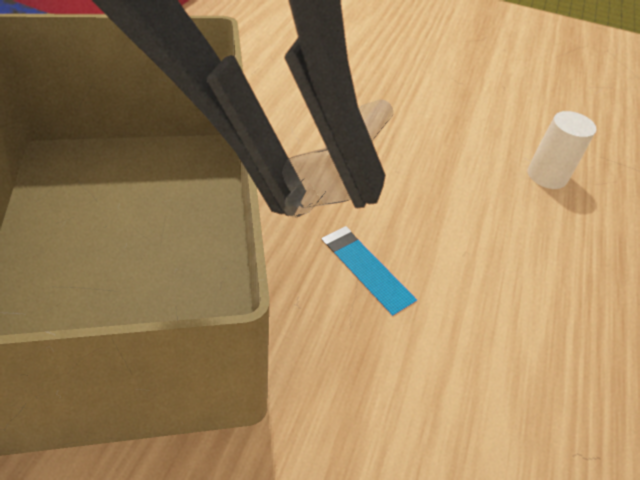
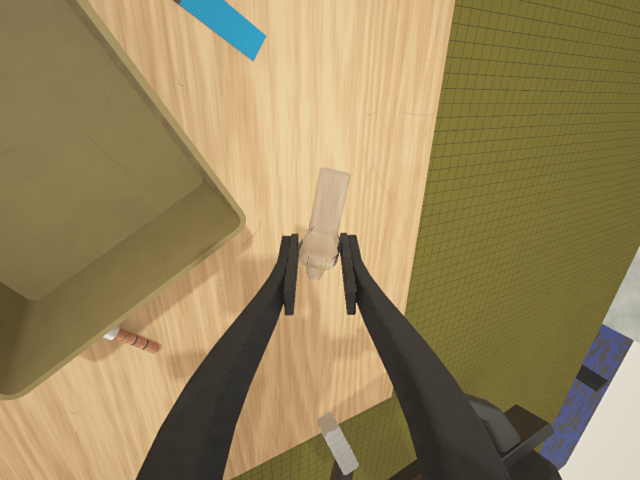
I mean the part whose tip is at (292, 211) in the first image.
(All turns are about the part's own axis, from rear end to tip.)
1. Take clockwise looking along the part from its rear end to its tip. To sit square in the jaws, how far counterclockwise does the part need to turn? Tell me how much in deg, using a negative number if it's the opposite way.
+9
